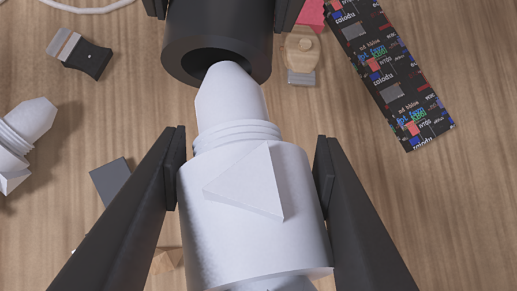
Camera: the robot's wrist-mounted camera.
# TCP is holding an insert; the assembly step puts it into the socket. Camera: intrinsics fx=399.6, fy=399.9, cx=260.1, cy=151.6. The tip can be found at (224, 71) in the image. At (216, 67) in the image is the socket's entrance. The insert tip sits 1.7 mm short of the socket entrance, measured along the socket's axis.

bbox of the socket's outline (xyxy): [180, 47, 252, 84]
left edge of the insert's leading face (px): (207, 72)
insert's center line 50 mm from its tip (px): (250, 212)
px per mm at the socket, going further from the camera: 1.5
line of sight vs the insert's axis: 54 deg
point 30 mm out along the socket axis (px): (208, 150)
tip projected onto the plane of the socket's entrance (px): (224, 67)
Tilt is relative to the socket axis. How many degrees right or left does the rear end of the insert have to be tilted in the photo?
13° left.
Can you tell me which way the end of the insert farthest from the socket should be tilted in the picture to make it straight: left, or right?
Left
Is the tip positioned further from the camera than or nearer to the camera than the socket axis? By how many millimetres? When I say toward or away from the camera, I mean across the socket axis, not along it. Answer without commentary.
nearer, 0.6 mm
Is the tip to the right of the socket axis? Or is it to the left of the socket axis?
right
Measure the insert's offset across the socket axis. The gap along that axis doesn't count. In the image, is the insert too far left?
No
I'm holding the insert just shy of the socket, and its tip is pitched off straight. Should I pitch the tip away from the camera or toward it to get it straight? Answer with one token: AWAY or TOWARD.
TOWARD
